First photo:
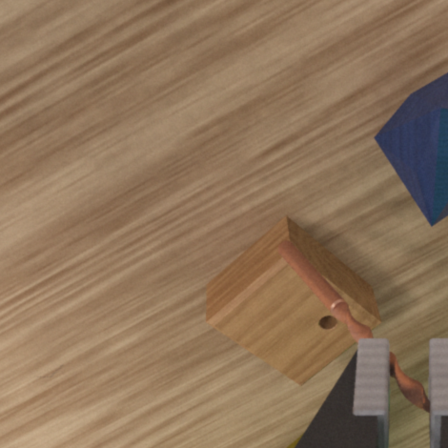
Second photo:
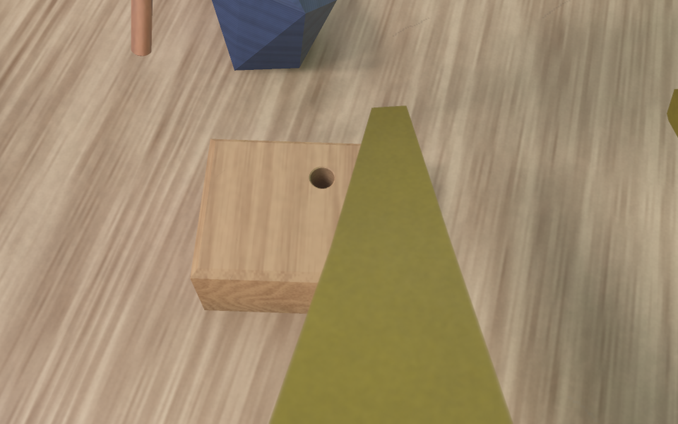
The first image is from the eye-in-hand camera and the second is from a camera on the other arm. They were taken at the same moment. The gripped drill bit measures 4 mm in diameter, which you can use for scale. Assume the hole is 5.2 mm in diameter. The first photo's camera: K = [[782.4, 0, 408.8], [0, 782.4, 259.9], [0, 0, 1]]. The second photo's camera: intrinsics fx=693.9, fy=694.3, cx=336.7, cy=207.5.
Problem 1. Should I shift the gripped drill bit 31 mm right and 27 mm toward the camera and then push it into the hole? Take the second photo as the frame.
Not yet. Tilt the gripped drill bit's tail end 15° left and 14° toward the camera, pivoting on its leading end. Then make that move, and push it straight in.
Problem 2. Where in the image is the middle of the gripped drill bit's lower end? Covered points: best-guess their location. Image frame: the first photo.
x=284, y=247
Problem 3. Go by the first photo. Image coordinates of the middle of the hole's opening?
x=328, y=323
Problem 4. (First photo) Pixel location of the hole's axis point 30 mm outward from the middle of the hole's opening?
x=341, y=395
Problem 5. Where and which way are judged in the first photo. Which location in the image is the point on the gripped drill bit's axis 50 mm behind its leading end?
x=388, y=362
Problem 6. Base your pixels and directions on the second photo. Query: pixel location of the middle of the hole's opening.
x=322, y=177
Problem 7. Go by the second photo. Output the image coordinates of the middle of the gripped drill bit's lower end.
x=141, y=51
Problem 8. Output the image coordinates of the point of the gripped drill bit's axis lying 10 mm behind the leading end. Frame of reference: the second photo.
x=141, y=7
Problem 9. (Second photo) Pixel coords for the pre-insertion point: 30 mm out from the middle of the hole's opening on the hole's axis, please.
x=320, y=88
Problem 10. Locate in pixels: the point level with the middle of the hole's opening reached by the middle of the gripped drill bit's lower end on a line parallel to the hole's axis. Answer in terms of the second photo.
x=160, y=104
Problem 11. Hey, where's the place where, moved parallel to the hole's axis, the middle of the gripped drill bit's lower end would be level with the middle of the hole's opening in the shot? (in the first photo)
x=279, y=209
